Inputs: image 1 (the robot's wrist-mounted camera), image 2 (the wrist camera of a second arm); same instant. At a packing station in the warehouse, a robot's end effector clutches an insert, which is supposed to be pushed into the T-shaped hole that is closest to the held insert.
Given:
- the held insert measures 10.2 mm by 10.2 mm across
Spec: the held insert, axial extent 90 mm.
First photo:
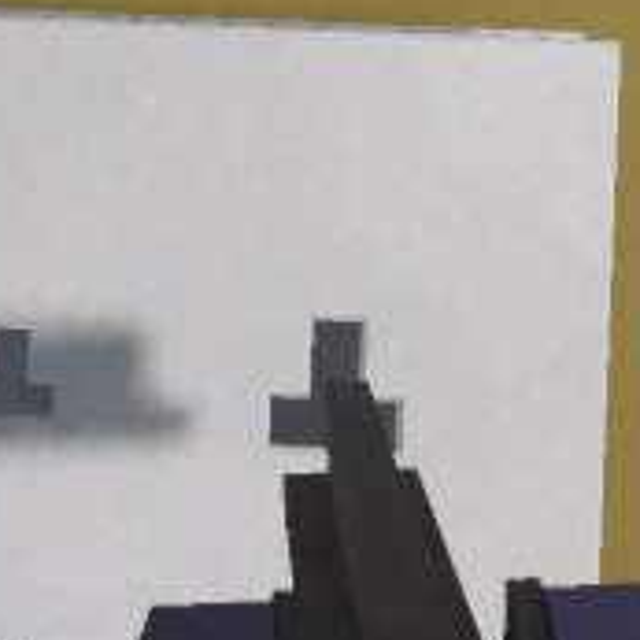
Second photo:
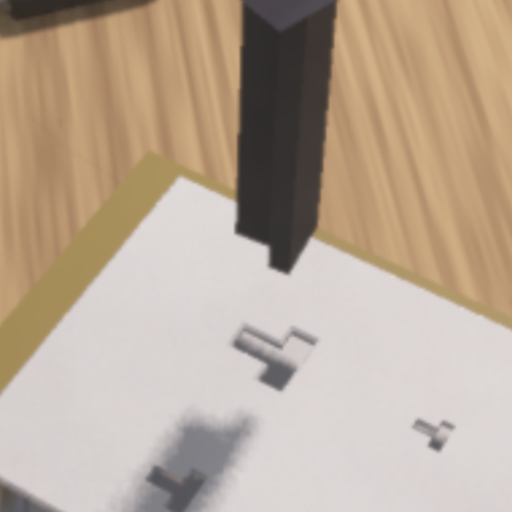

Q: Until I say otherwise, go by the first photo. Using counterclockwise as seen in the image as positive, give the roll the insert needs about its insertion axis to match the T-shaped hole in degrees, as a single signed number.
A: -5

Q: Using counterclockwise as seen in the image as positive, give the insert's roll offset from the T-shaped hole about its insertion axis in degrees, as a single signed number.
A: 5
